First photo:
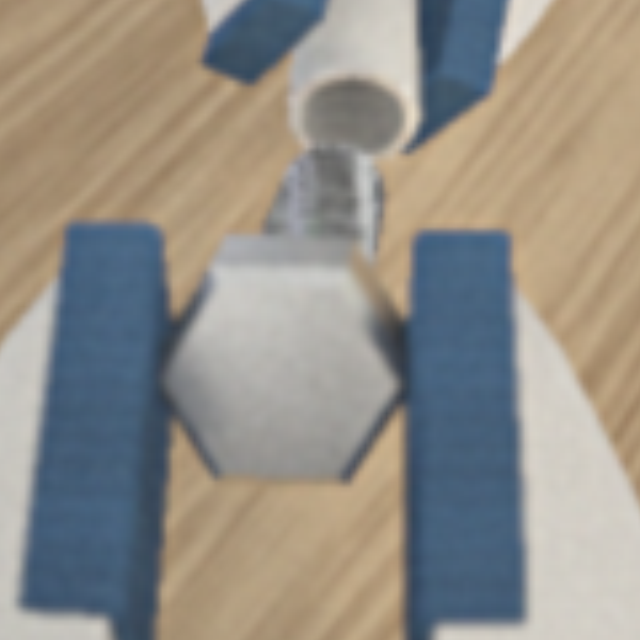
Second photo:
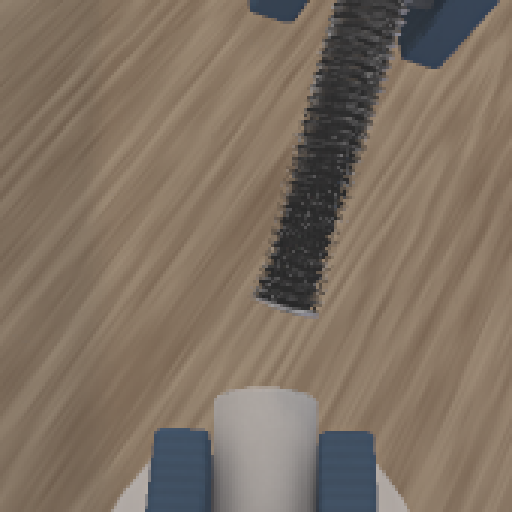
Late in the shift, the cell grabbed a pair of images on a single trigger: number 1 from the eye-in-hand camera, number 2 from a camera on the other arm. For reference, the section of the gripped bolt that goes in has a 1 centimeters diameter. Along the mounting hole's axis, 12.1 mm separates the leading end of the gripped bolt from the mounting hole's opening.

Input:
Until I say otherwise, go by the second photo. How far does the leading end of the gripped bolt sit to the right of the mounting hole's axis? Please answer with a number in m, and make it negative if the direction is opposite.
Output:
0.002
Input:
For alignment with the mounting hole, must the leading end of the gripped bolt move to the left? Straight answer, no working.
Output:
Yes
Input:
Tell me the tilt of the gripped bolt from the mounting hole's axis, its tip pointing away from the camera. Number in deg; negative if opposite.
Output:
25
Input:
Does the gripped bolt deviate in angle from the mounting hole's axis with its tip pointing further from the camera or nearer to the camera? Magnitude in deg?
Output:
25° further
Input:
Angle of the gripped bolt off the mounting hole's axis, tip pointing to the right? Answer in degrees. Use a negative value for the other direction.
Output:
-15
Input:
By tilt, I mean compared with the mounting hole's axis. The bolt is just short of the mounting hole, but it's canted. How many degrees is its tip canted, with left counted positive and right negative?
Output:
+15°
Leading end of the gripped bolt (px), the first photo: (333, 191)
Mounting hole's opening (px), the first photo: (352, 119)
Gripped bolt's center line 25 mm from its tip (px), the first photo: (312, 265)
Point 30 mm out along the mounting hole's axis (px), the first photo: (344, 339)
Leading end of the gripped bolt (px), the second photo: (283, 308)
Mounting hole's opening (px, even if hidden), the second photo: (266, 399)
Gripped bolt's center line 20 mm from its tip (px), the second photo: (326, 160)
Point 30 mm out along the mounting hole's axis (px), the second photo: (271, 186)
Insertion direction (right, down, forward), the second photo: [-0.01, 0.91, -0.40]
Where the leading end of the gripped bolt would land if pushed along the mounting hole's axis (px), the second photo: (281, 399)
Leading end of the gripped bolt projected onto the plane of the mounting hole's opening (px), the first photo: (337, 109)
